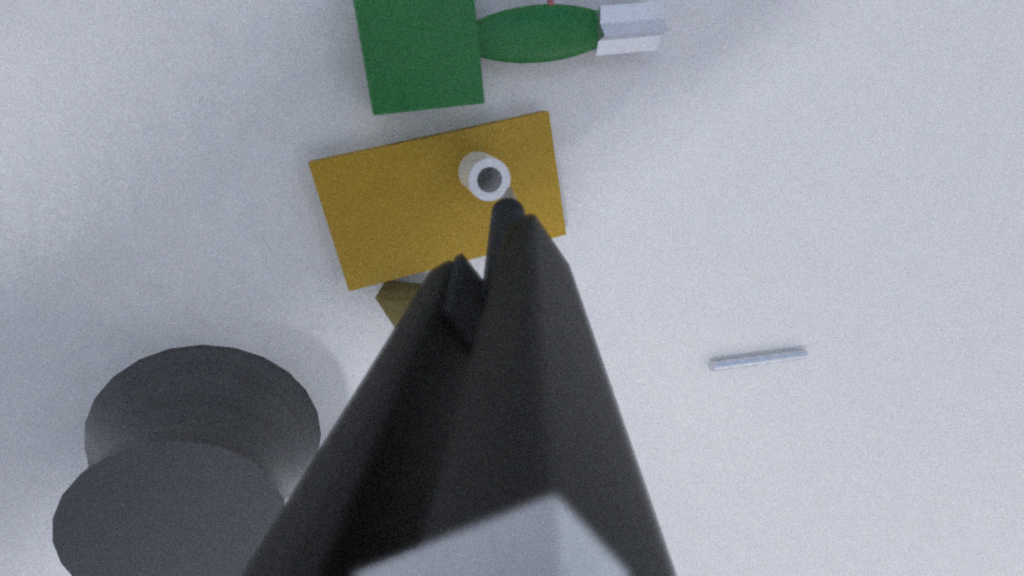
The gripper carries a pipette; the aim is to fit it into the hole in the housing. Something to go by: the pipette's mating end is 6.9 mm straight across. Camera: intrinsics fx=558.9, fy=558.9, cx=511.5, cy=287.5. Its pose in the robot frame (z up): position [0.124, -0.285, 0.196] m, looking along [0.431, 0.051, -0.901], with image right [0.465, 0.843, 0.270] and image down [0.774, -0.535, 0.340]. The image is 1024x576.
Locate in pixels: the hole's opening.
[489, 179]

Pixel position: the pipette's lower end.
[509, 188]

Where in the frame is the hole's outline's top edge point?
[489, 166]

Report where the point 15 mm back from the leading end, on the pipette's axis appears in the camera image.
[508, 211]

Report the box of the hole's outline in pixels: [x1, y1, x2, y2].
[477, 167, 502, 192]

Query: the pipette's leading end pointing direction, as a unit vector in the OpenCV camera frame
[0.02, -0.53, 0.84]

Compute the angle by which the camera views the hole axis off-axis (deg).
16°

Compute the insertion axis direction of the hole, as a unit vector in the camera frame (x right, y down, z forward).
[-0.27, -0.34, 0.90]

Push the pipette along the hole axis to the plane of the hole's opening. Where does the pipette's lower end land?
[491, 176]

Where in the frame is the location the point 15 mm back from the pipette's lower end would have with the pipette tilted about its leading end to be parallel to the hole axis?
[525, 199]

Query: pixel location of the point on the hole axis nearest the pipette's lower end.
[507, 192]

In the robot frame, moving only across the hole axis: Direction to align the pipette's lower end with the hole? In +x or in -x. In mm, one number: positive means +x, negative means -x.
0.7

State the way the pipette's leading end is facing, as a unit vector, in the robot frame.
[-0.04, 0.35, -0.94]

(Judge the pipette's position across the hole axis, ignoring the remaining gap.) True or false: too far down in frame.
False

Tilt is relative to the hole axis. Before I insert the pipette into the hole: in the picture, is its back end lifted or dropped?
Dropped

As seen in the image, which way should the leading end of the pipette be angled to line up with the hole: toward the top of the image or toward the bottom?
bottom

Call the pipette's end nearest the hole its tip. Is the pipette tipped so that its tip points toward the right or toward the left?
Its tip points toward the right.

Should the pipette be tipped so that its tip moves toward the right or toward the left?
Its tip should move toward the left.

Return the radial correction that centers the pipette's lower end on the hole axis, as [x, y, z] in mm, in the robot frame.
[0.7, -1.0, 0.0]

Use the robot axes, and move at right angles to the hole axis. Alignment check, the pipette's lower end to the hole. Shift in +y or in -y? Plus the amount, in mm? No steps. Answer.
-y, 1.0 mm
